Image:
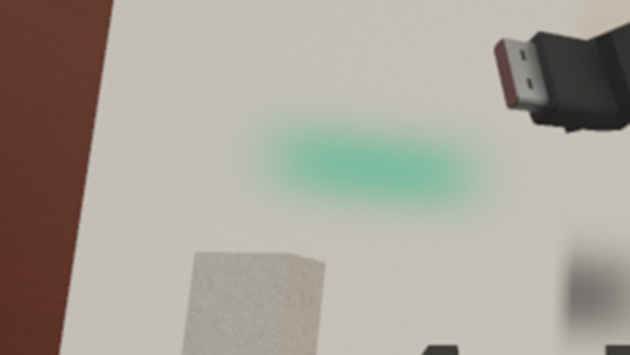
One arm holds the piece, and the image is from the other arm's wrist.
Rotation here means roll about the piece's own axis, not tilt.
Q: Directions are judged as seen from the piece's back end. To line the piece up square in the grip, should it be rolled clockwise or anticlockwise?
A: Anticlockwise
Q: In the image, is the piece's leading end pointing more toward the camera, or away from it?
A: Toward
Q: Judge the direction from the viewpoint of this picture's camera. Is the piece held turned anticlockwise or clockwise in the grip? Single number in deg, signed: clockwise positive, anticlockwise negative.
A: -19
